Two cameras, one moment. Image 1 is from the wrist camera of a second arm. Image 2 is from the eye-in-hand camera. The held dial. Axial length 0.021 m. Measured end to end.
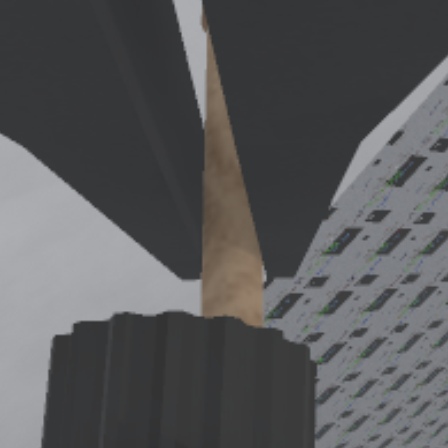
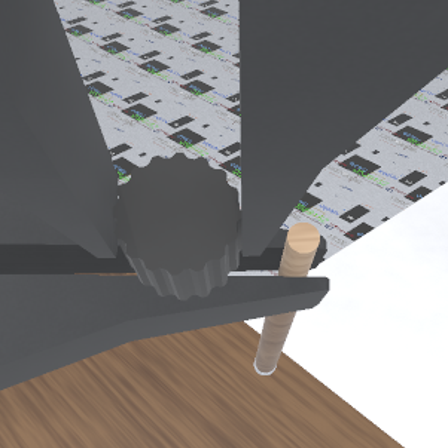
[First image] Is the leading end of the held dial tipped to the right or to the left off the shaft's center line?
right

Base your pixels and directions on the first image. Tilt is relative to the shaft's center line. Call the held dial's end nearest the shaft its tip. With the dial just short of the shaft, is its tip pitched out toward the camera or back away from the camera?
Back away from the camera

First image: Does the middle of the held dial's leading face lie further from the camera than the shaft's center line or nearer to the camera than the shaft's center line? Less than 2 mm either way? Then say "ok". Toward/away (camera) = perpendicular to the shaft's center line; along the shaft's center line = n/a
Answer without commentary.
nearer

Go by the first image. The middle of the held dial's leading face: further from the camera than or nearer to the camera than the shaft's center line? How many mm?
nearer, 26 mm

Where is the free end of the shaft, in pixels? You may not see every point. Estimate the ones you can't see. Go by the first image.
[230, 406]

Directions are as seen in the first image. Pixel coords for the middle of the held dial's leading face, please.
[185, 359]

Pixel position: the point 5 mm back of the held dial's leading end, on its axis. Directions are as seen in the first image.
[182, 409]

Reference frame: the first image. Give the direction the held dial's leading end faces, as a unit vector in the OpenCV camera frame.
[0.01, -0.94, 0.34]

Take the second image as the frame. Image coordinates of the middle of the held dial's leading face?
[185, 244]

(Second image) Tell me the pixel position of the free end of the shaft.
[303, 237]

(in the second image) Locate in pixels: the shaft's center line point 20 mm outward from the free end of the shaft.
[313, 203]

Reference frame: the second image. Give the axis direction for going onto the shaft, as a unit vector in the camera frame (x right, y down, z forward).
[-0.08, 0.26, 0.96]

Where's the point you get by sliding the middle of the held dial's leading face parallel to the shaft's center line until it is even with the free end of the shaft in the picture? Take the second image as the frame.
[185, 248]

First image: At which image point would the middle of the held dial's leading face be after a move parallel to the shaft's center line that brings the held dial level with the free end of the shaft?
[185, 333]

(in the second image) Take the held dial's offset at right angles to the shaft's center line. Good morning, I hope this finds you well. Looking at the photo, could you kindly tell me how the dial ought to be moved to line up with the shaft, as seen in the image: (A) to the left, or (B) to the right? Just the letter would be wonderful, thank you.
B

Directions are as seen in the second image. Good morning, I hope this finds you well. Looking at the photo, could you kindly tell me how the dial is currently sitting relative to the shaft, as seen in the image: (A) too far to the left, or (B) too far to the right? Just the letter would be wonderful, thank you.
A

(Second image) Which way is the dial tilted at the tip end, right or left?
Right

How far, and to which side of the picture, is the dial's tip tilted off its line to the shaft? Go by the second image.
2° to the right
